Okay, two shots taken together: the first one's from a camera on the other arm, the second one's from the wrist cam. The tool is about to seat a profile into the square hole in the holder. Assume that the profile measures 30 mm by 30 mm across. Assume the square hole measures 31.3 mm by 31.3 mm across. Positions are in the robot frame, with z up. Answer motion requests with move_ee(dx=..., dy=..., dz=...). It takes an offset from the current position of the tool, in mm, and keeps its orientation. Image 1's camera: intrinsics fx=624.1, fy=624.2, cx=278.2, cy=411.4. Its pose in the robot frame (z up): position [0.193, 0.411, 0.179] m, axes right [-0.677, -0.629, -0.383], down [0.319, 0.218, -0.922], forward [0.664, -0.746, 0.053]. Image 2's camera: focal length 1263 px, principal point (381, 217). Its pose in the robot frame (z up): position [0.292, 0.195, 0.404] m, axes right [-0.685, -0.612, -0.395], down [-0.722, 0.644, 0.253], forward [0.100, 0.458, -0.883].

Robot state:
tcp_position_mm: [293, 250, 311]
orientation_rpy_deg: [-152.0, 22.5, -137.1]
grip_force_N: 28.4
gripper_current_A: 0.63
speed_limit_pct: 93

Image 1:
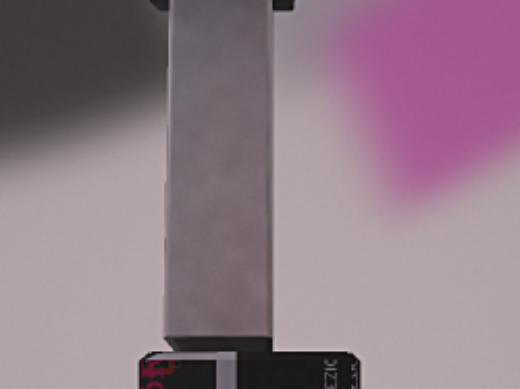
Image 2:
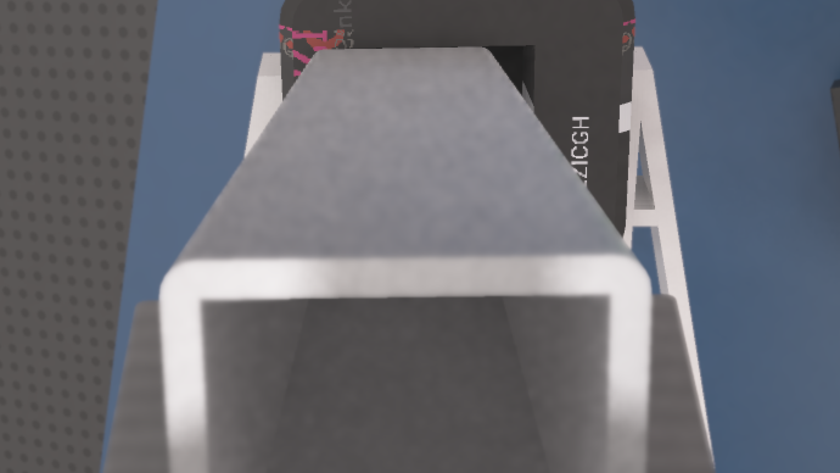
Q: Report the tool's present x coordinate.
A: 293 mm
